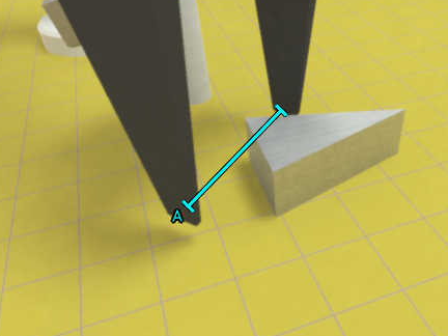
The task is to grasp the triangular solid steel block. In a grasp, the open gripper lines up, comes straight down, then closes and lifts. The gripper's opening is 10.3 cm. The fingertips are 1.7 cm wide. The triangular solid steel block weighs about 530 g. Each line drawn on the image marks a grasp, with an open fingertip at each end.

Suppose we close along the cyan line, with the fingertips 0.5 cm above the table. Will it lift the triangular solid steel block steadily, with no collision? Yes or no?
No
